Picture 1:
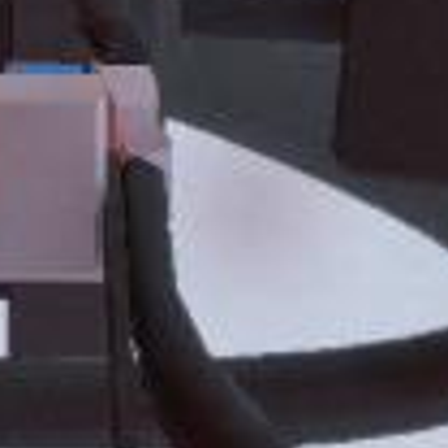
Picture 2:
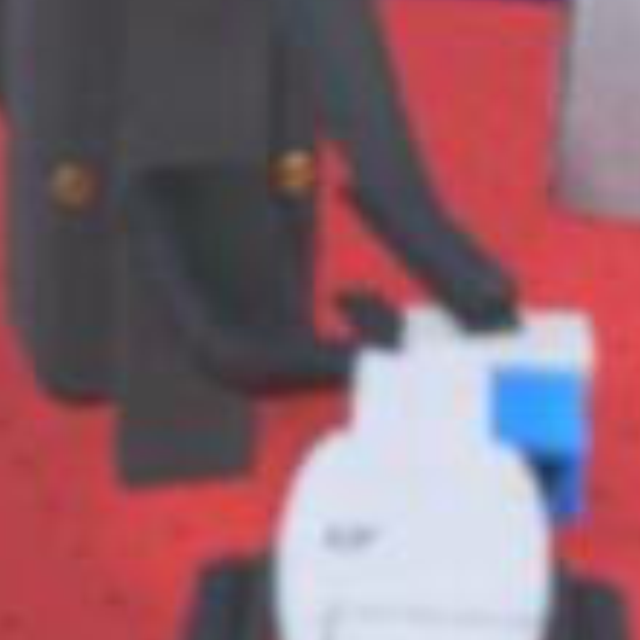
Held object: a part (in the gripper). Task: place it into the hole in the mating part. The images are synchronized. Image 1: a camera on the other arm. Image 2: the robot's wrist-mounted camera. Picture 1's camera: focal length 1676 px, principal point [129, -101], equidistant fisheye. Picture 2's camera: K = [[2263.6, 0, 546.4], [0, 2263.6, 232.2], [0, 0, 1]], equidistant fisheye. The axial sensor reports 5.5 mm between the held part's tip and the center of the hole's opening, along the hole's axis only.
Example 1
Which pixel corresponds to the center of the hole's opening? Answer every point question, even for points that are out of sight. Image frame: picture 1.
[43, 129]

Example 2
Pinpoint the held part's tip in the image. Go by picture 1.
[153, 188]

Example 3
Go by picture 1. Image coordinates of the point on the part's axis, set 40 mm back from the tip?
[109, 120]

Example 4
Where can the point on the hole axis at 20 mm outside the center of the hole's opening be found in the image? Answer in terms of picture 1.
[43, 91]

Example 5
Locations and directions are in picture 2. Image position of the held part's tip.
[422, 378]

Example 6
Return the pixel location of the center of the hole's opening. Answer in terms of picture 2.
[503, 482]

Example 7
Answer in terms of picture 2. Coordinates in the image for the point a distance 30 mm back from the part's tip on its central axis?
[411, 602]

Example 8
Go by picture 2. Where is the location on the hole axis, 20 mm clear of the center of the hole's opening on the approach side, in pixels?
[515, 609]

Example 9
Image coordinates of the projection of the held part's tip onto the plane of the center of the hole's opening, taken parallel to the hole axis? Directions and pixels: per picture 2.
[422, 349]

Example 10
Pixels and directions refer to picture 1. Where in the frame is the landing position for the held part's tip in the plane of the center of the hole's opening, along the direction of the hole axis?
[156, 202]

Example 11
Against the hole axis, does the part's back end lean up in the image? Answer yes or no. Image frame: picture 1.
no

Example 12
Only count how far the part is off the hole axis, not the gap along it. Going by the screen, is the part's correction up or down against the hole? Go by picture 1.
The correction is up on the screen.

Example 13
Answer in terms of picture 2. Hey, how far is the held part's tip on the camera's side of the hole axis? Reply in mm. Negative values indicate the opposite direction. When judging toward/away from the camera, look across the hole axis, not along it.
11.6

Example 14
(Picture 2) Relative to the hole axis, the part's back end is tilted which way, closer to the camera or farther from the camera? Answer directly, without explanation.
farther

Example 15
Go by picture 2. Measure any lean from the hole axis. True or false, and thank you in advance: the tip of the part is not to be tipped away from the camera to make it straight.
False
